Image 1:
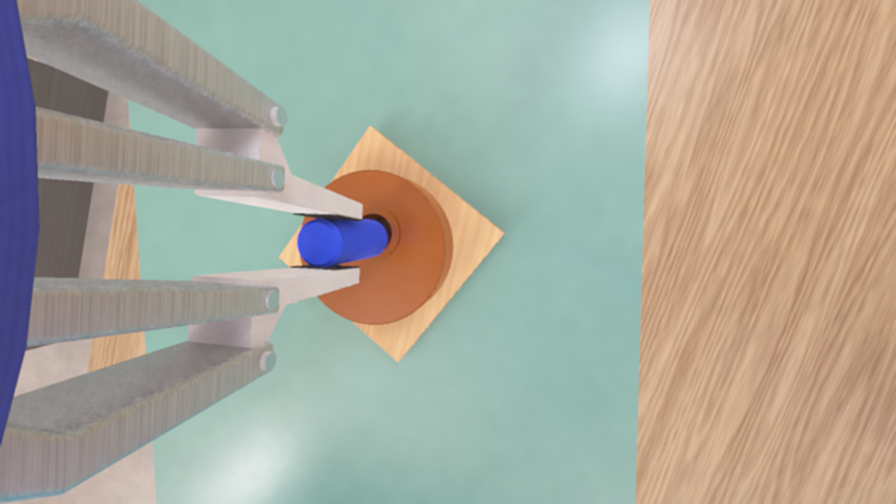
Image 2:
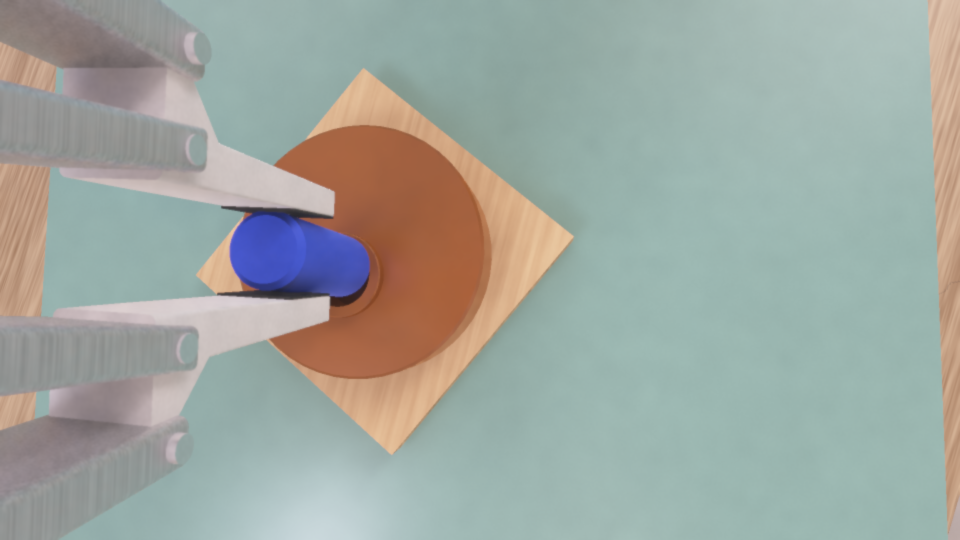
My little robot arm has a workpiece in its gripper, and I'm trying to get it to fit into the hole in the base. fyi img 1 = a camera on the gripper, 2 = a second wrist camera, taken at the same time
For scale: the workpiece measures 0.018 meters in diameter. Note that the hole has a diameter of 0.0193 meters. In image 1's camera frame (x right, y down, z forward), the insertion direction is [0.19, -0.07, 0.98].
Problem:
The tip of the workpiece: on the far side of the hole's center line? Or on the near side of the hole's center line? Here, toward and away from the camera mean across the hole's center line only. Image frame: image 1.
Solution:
Far side
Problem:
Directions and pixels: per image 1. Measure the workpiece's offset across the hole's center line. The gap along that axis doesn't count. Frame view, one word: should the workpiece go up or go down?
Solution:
up
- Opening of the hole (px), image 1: (373, 233)
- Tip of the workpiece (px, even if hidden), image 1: (370, 238)
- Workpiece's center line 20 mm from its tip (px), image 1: (352, 240)
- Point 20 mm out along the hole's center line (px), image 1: (355, 234)
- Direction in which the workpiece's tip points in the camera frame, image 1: [0.19, -0.07, 0.98]
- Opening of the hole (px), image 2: (338, 274)
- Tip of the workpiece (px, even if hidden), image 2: (341, 266)
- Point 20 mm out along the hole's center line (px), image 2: (311, 269)
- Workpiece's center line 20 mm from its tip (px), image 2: (315, 260)
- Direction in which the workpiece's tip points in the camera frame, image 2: [0.13, 0.07, 0.99]
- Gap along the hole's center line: 0.1 mm
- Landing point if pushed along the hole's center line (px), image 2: (342, 266)
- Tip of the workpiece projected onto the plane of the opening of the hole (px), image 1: (371, 238)
